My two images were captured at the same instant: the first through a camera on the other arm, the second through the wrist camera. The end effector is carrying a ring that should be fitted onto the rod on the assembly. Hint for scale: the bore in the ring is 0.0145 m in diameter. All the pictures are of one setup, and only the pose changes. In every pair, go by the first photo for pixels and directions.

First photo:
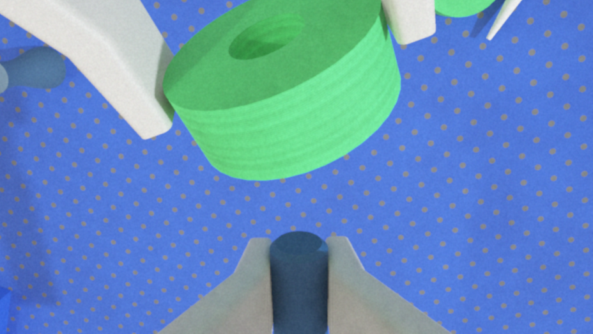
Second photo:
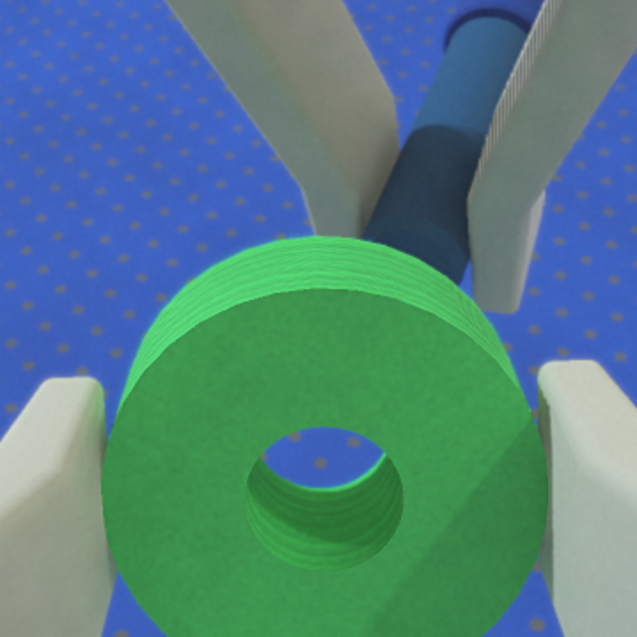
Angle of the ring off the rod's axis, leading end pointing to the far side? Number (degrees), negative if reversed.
21.6
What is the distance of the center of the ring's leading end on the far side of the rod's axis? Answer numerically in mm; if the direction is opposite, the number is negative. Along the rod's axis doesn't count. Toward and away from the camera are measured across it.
-6.5
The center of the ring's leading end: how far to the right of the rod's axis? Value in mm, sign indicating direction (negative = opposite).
0.2

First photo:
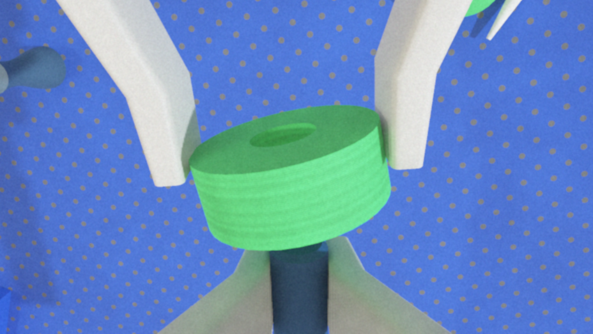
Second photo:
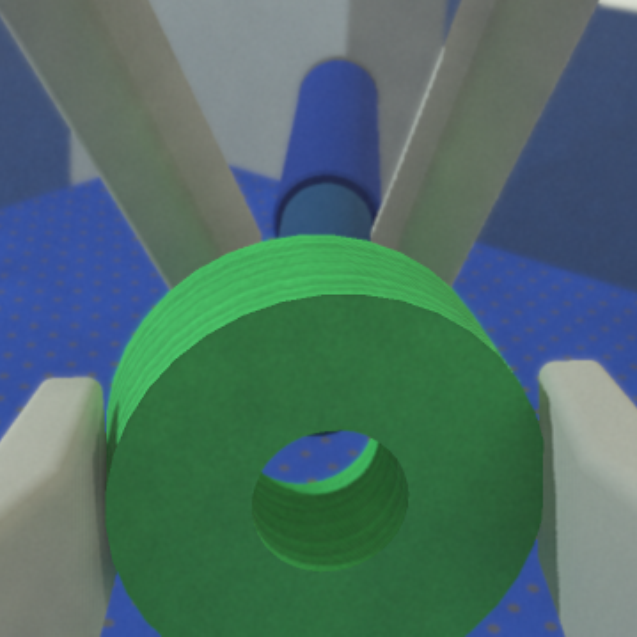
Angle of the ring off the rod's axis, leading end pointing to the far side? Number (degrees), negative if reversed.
0.0
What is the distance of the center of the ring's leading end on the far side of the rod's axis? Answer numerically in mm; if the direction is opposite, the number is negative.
-2.3
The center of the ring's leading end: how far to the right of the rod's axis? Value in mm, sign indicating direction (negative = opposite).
0.1
